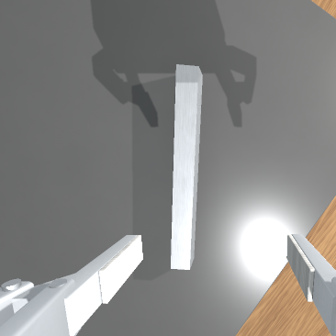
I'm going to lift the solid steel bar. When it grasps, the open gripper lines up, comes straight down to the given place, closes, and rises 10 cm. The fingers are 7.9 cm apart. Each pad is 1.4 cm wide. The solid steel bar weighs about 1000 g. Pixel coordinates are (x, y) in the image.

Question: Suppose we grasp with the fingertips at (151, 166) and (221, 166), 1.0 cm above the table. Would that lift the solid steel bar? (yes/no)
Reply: yes
